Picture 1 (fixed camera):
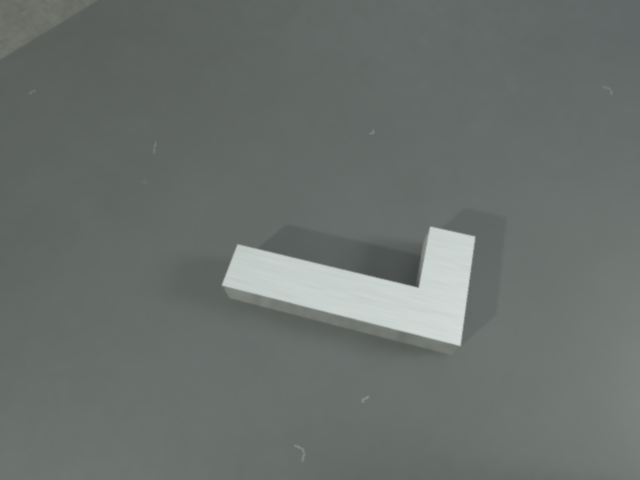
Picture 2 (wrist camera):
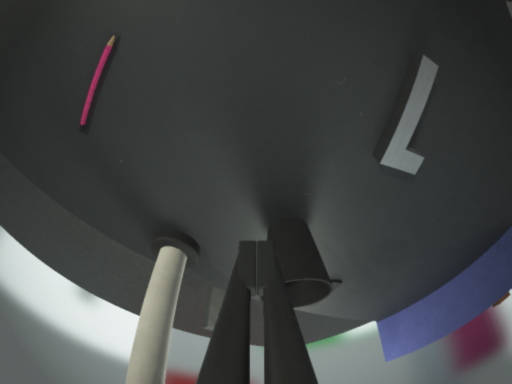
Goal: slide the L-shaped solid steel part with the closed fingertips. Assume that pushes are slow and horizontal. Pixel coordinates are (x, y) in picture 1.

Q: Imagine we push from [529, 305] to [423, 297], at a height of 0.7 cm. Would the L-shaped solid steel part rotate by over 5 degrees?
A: No.
